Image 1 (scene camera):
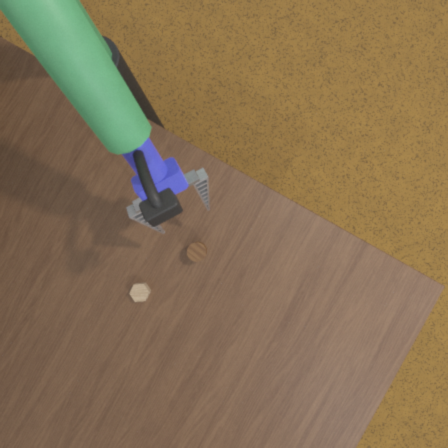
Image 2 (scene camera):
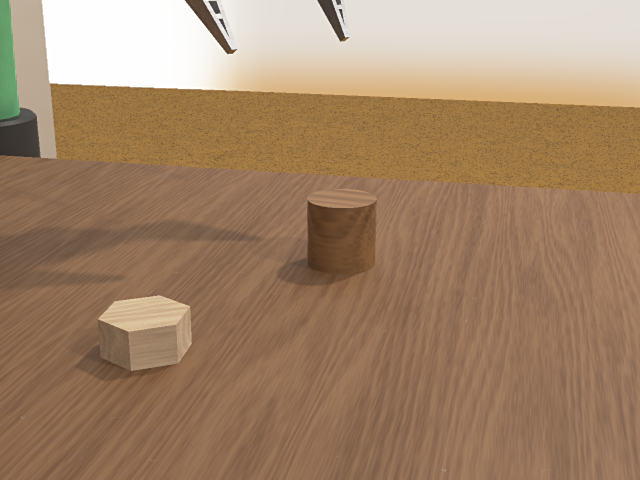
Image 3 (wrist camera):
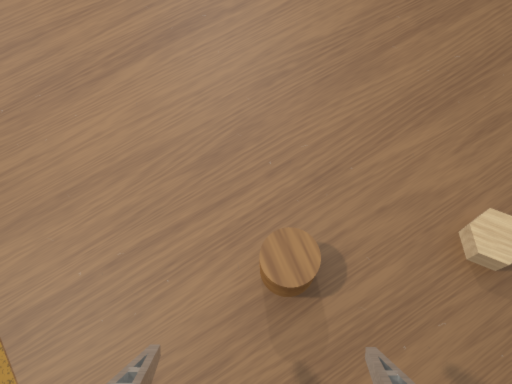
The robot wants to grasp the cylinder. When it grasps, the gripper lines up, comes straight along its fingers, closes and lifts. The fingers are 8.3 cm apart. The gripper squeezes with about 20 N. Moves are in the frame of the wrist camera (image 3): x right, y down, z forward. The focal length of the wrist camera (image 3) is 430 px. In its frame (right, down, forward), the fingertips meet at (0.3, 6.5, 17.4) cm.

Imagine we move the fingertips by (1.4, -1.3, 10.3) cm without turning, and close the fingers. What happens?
It's held firmly, and lifts cleanly.

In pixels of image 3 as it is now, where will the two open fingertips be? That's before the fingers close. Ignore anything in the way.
(218, 271) and (346, 272)

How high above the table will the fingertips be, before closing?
2.2 cm

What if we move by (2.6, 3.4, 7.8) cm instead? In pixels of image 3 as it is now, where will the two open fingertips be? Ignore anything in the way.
(234, 359) and (375, 361)

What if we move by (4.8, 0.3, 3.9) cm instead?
(274, 326) and (442, 328)

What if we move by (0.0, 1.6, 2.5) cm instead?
(172, 363) and (351, 366)

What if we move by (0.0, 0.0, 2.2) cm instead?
(170, 332) and (353, 335)
